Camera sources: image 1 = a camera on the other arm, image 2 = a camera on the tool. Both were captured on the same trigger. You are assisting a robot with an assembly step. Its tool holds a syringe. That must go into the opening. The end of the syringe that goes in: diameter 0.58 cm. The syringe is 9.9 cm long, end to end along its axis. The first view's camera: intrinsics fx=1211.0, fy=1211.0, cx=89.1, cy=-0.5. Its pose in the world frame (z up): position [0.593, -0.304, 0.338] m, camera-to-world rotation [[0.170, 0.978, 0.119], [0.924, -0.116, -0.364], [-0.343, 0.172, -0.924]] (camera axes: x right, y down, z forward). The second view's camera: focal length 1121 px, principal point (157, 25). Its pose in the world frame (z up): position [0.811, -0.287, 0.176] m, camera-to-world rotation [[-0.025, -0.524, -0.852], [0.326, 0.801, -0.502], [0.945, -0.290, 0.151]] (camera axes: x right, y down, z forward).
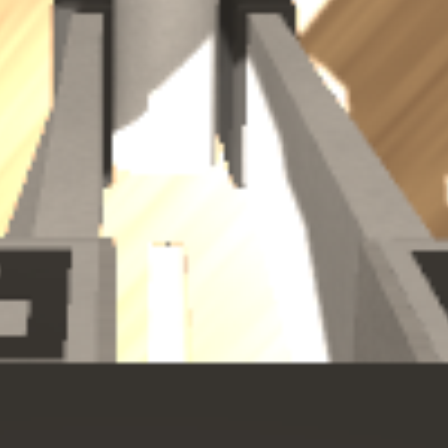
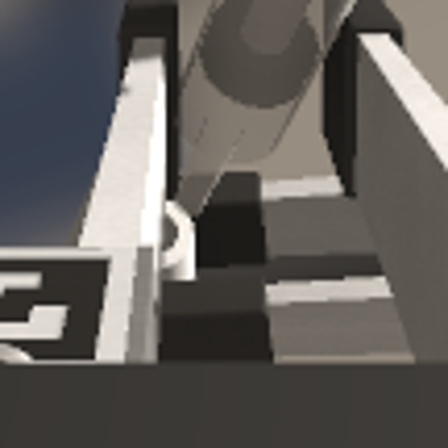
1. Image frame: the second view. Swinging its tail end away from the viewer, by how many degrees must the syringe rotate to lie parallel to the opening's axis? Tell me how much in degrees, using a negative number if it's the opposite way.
1
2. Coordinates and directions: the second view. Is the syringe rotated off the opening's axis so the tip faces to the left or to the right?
Left
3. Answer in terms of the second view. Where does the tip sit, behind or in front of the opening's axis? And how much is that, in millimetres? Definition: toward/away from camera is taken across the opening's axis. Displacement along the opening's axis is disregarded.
In front, 0.4 mm
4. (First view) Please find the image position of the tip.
(168, 244)
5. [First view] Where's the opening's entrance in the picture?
(164, 161)
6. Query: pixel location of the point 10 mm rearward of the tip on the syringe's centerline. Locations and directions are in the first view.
(169, 325)
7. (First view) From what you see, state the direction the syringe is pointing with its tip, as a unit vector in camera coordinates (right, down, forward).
[-0.01, -0.99, 0.12]
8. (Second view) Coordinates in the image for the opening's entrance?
(154, 232)
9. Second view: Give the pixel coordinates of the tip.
(188, 203)
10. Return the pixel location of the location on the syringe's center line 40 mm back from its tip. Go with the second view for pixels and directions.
(259, 47)
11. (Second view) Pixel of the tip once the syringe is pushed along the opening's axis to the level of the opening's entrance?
(188, 233)
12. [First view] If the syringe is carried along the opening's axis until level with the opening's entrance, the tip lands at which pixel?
(168, 173)
